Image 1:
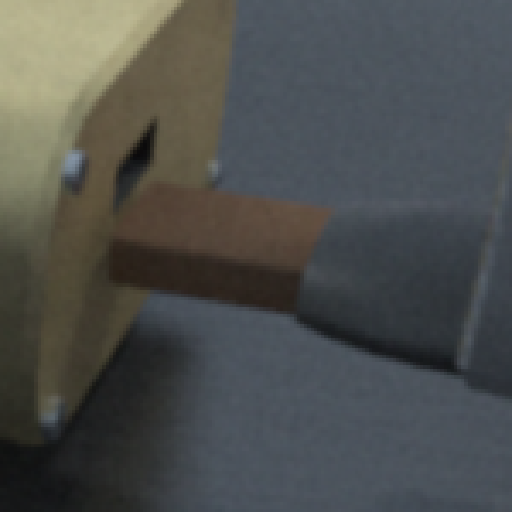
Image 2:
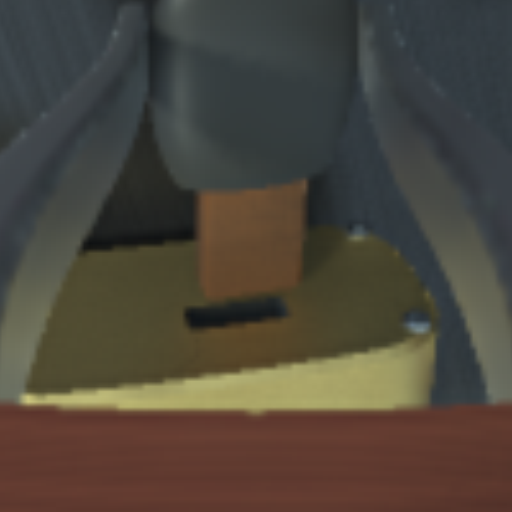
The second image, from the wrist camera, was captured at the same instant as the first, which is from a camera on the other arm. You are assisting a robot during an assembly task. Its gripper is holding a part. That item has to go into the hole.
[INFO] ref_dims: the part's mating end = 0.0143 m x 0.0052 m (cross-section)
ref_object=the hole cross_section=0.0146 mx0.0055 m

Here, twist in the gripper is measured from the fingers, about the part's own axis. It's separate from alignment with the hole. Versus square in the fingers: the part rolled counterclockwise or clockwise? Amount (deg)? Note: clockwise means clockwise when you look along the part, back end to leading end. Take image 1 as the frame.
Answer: 16° counterclockwise
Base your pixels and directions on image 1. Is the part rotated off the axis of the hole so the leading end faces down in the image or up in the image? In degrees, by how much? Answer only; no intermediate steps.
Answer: 2° down
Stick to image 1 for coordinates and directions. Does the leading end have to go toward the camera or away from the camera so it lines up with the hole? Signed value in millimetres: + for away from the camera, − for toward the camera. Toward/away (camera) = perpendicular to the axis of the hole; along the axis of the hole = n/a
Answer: 1
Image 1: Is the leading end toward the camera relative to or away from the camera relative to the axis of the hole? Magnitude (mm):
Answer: 1 mm toward
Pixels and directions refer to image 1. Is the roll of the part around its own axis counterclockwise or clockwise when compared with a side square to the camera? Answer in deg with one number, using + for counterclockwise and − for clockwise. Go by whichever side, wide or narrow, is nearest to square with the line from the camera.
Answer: 28
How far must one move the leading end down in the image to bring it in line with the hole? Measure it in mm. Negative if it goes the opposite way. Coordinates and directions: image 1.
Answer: -6
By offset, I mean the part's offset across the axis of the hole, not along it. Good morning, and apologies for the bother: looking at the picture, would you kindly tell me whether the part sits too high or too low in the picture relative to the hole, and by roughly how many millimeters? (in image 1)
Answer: Too low, by 6 mm
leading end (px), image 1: (130, 230)
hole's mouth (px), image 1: (135, 165)
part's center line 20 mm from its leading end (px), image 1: (331, 264)
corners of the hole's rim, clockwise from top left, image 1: (158, 113), (153, 162), (111, 219), (116, 167)
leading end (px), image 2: (249, 283)
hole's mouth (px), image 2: (236, 313)
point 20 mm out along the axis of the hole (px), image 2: (236, 193)
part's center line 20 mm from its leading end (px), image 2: (252, 168)
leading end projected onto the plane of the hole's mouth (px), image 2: (249, 289)
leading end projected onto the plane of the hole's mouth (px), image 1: (120, 228)
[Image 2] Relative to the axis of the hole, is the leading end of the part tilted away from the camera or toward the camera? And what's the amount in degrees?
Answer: 3° away
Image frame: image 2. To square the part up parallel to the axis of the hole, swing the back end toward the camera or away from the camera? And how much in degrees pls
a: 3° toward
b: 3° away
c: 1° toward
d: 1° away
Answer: b
